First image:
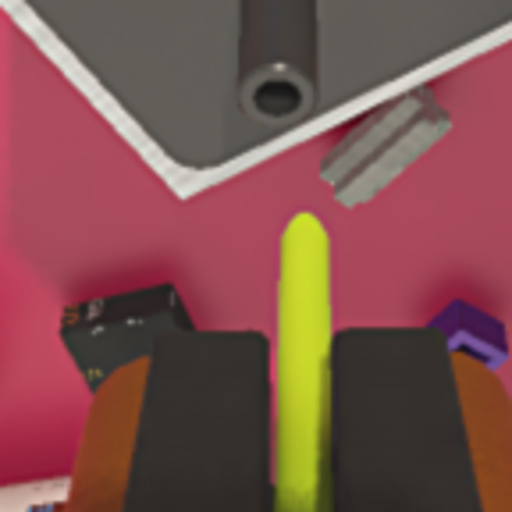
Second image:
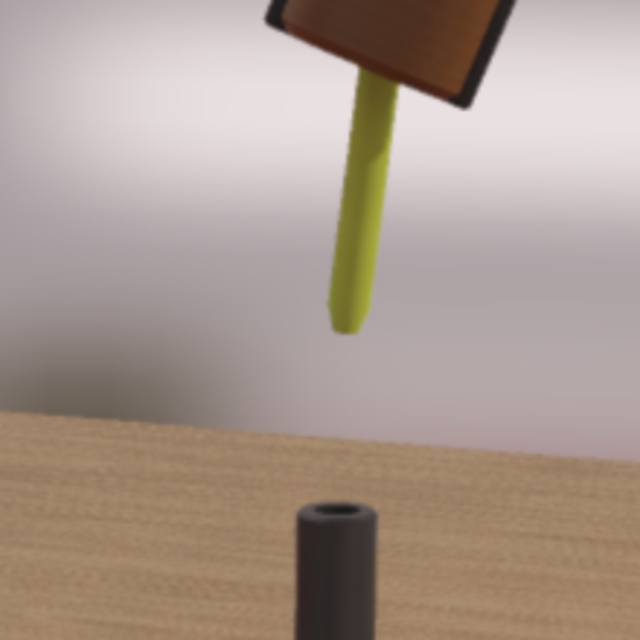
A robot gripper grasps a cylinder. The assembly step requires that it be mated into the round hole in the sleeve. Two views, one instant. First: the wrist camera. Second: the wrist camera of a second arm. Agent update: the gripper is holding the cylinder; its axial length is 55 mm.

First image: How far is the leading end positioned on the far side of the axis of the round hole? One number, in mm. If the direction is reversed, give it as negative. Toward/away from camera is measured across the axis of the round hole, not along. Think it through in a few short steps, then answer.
The first image: leading end at (304, 224), round hole at (277, 98)
The second image: leading end at (345, 332), round hole at (337, 509)
Let g be the gap along the axis, d the offset away from the first image's camera, and s the offset to the right in the first image
s ≈ 2.7 mm
In the first image it looks 11.8 mm out along the axis: 0.64 g + 0.77 d - 0.01 s = 11.8
In the second image it looks 18.2 mm out along the axis: 0.97 g + 0.02 d - 0.22 s = 18.2
Solving: g = 19.4 mm, d = -0.8 mm
=> -0.8

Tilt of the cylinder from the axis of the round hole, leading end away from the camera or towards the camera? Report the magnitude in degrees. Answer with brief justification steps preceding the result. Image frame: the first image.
If it were straight, the cylinder would be seen about 45° from end-on
It's seen about 38° from end-on
Its rear end leans 45 - 38 = 7° towards the camera, so its leading end points away from the camera
=> 7° away

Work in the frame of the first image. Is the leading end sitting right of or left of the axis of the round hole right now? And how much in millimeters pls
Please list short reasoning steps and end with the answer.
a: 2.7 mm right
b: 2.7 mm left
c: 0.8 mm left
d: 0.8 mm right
Leading end at (304, 224), round hole at (277, 98)
Gap along the axis ≈ 19.3 mm
Pushed straight in, it lands at (303, 92)
Its miss has a component of 26.1 px right
Scale that way ≈ 9.57 px/mm
Offset = 26.1 / 9.57 = 2.7 mm
=> a

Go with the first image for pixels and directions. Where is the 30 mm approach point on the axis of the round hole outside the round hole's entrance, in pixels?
(274, 317)

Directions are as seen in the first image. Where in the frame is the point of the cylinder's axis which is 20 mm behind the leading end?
(304, 377)

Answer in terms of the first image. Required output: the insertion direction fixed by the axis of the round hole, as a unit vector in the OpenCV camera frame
[-0.02, -0.55, 0.83]

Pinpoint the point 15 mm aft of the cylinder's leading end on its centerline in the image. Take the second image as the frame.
(364, 188)

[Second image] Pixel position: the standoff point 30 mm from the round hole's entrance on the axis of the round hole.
(341, 226)

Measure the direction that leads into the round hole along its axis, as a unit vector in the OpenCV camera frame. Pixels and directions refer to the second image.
[-0.03, 0.99, 0.13]

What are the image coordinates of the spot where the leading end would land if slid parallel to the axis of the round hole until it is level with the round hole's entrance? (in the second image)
(342, 515)
